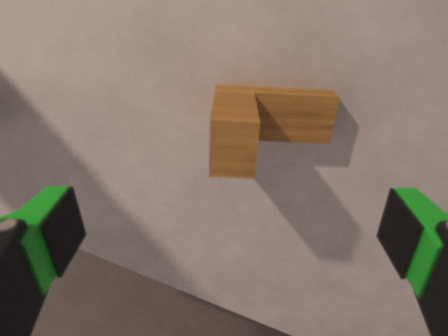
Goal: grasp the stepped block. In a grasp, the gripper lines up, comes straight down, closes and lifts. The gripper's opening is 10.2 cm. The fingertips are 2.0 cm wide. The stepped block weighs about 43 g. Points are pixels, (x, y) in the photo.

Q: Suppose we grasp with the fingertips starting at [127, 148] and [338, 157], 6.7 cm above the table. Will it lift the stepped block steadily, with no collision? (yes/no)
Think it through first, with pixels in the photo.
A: Way in: clear.
Between the pads: nothing. They close 0.4 cm short of it.
Answer: no
